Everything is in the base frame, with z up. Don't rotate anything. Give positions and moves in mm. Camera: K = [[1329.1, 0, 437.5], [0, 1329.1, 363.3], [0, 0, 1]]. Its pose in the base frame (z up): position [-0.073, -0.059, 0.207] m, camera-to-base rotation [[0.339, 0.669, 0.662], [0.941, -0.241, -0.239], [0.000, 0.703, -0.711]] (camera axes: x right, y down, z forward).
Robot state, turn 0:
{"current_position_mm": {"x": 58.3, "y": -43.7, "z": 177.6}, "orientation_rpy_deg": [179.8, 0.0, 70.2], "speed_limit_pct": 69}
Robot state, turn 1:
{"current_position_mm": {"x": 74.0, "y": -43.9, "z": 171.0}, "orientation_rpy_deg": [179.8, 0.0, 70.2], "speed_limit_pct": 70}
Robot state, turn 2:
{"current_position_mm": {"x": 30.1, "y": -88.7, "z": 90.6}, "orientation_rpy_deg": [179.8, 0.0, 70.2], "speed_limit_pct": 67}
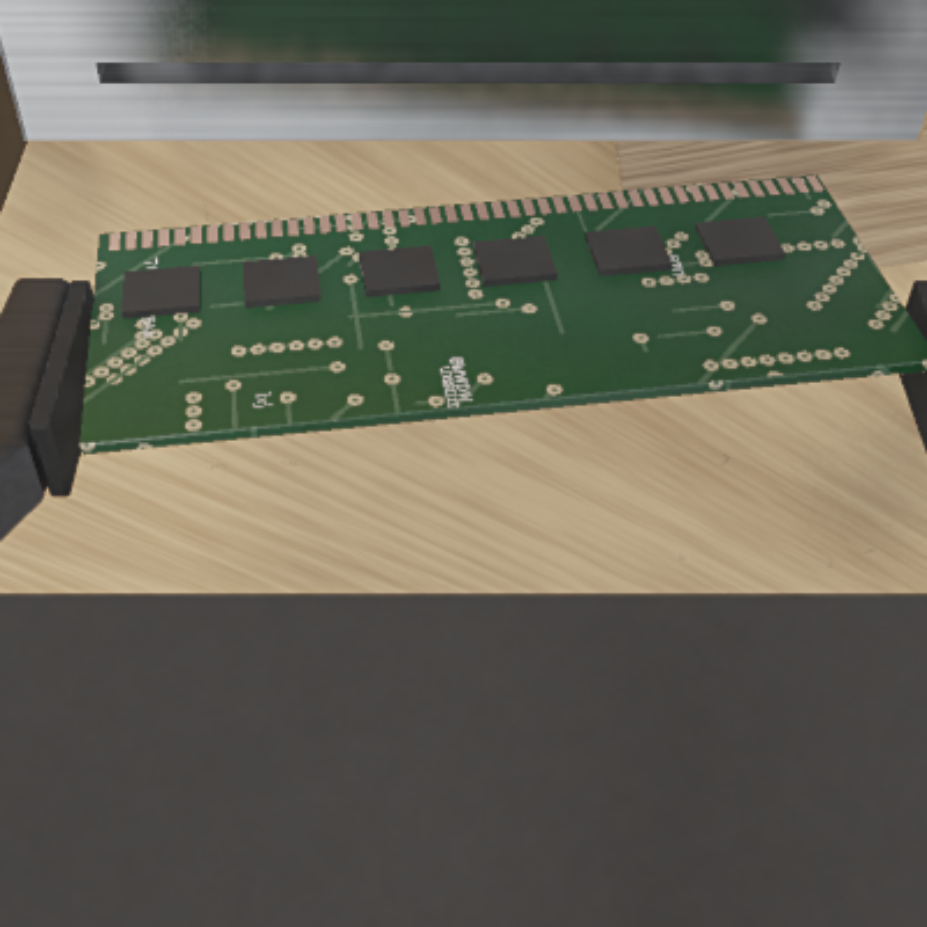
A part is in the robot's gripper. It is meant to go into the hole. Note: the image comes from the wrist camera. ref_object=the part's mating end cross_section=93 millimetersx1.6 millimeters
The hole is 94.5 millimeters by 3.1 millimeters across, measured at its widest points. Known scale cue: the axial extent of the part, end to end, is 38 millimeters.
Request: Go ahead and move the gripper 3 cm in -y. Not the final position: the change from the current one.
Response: {"x": 0.0, "y": -30.0, "z": 0.0}
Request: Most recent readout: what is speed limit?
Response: 67%
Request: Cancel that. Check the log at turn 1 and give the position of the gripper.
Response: {"x": 74.0, "y": -43.9, "z": 171.0}
